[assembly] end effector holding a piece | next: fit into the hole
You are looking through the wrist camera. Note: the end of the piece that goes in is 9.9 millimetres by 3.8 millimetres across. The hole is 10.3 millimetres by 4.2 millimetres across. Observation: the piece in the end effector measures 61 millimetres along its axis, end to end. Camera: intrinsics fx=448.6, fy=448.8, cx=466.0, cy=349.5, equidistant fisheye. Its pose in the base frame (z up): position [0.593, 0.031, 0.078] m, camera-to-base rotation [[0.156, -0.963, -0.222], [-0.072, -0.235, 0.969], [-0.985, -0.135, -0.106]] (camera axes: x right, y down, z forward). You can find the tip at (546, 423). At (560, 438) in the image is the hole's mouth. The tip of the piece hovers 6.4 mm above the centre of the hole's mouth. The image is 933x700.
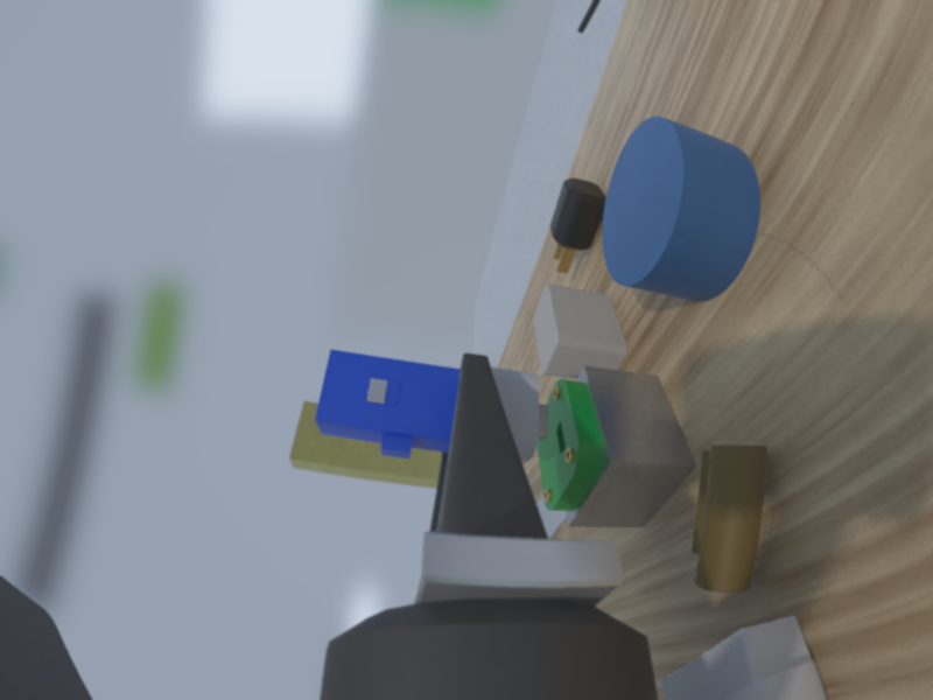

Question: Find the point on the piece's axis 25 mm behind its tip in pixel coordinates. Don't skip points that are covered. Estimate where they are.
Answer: (457, 412)
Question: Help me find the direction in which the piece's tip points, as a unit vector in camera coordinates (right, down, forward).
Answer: [0.98, 0.15, 0.12]
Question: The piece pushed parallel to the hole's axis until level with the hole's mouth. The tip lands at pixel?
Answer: (567, 425)
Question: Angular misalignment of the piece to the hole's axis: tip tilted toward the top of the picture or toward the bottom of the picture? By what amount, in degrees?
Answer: Down, 1°
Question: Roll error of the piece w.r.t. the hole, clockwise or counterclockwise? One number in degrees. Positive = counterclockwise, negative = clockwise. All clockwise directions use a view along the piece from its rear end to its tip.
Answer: -25
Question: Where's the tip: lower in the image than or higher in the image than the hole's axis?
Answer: Higher
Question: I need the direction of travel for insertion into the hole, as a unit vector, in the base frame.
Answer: [0.00, 0.00, -1.00]
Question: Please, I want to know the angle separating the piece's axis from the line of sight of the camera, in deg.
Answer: 72°
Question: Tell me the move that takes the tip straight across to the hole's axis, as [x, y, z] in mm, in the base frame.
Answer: [-5.4, 2.9, 0.0]
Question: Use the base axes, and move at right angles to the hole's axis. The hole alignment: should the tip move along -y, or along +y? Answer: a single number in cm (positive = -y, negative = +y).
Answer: -0.29
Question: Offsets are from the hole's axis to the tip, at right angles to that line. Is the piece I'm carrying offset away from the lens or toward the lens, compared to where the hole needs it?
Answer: It's offset toward the lens.
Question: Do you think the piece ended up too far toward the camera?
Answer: Yes
